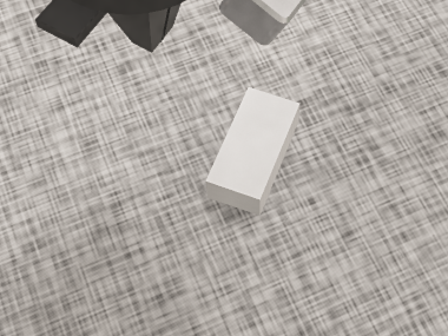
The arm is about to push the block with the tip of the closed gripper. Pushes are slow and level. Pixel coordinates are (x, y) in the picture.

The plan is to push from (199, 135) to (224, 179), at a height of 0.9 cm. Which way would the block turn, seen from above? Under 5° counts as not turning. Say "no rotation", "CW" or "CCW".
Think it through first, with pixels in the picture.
In the picture, it goes mostly down.
The center of mass is at (254, 150).
The push's line passes left of the center of mass.
Pushing down, left of the center of mass, turns it counterclockwise.
Answer: CCW
